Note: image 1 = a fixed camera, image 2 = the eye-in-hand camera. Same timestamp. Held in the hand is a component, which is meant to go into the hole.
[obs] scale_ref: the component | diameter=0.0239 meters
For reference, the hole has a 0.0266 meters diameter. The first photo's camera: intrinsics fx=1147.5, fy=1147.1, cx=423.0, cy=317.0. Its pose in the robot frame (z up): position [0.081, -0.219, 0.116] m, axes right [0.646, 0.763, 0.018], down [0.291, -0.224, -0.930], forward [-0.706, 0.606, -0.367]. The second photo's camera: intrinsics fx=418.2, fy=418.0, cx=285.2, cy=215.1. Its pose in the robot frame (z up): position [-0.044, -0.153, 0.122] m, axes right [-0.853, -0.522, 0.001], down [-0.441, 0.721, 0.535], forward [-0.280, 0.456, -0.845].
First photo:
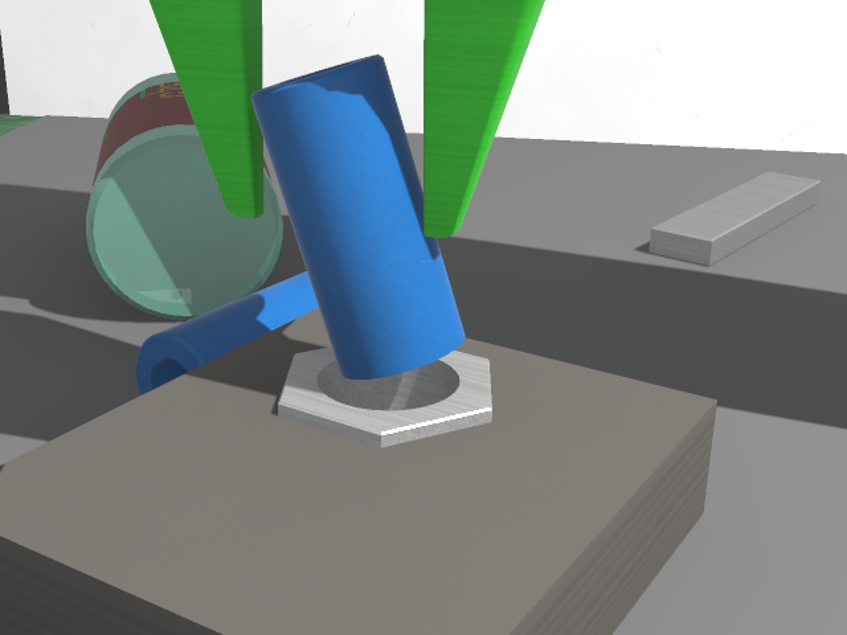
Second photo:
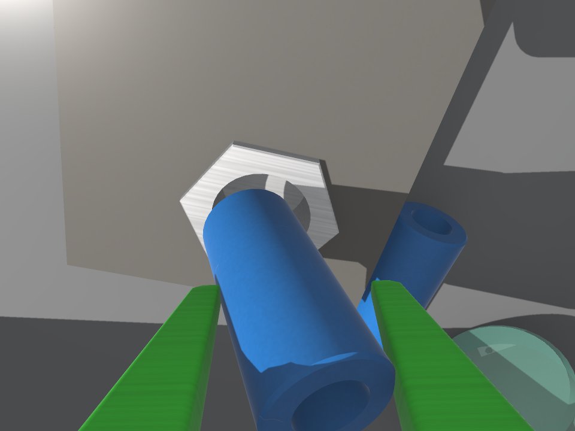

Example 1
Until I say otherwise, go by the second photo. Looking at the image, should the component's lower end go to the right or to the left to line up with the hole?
right
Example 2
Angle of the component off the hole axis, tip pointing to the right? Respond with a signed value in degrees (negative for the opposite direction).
-18.3
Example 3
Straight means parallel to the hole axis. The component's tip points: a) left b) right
a
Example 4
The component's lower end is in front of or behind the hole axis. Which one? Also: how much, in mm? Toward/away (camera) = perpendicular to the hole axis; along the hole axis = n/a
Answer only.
0.4 mm behind
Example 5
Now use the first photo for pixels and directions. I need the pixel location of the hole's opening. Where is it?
(388, 379)
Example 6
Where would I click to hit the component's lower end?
(402, 353)
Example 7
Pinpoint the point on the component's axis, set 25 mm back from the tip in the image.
(362, 223)
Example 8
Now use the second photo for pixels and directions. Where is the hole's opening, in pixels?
(261, 218)
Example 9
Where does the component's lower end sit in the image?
(249, 230)
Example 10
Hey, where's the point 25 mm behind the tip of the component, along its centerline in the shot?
(278, 294)
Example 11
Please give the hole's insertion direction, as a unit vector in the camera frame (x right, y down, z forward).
[0.00, -0.54, 0.84]
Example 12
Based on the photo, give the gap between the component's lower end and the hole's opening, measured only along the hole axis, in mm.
5.6
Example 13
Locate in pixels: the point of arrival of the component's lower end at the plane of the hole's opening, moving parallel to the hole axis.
(251, 218)
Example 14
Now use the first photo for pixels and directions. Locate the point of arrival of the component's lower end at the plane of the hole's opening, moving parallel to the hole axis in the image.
(402, 381)
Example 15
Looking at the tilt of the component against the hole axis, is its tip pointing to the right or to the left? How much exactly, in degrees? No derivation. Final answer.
17.2 degrees right
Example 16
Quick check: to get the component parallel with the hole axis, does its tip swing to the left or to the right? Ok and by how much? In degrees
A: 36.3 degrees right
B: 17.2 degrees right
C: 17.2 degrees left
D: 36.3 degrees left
C
